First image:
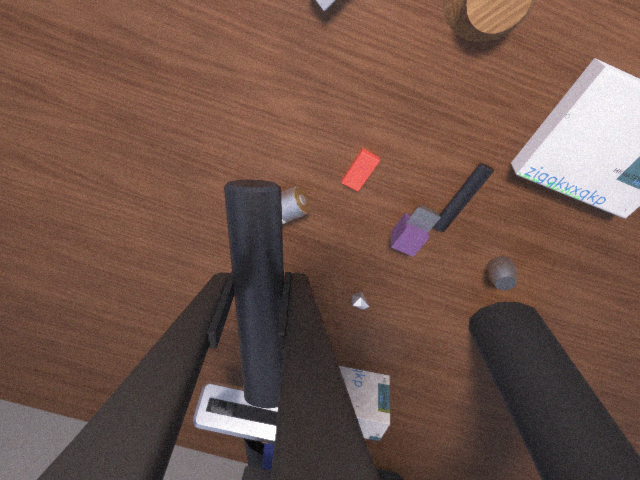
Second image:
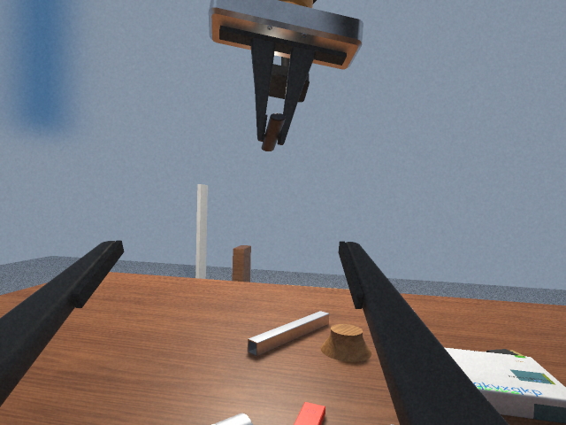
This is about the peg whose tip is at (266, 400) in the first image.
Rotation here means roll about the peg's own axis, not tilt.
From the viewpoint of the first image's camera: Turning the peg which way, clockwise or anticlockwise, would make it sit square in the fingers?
Anticlockwise
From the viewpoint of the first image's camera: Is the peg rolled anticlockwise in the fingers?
No
